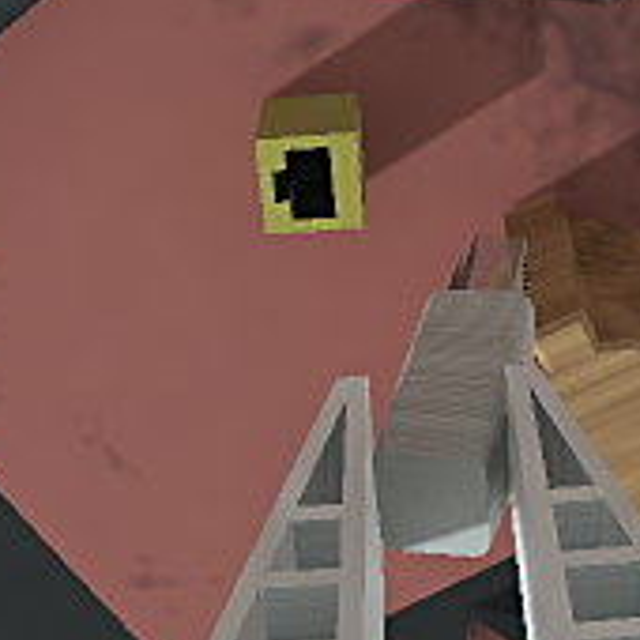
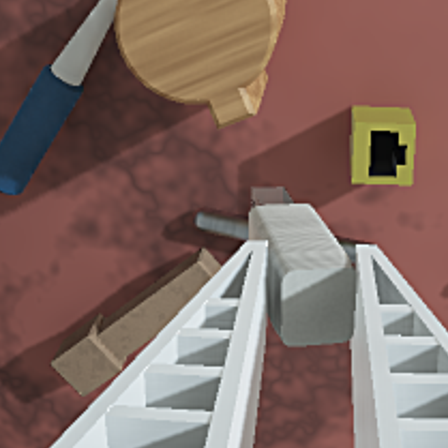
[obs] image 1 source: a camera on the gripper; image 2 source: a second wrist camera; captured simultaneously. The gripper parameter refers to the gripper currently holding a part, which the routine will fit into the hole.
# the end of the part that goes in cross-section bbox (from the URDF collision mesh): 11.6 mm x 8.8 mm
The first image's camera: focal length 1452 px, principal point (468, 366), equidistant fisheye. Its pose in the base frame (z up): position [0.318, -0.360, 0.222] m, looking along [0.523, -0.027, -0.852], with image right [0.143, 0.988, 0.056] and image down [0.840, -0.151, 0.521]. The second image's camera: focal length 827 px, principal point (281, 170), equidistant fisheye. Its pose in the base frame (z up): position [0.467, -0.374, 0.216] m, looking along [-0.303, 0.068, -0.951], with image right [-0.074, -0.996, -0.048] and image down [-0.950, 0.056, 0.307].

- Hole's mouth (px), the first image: (310, 184)
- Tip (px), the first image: (503, 274)
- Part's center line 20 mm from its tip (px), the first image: (476, 360)
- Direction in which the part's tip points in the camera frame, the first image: [0.18, -0.56, 0.81]
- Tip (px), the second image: (267, 213)
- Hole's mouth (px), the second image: (383, 154)
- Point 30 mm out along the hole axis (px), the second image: (393, 194)
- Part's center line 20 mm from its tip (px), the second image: (285, 247)
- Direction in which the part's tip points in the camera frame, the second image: [-0.19, -0.26, 0.95]
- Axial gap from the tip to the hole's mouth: 38.3 mm
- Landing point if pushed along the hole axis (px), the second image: (276, 159)
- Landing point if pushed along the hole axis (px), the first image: (483, 157)
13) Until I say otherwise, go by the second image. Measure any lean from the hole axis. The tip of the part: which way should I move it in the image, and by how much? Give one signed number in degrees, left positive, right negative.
-13.7°
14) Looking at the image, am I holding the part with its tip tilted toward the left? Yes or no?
Yes
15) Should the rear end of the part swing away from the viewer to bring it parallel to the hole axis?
Yes
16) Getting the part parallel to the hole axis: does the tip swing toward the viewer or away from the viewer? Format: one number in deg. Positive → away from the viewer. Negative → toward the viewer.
-1.9
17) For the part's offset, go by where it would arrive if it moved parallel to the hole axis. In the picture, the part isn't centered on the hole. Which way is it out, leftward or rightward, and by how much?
Leftward, 26.9 mm
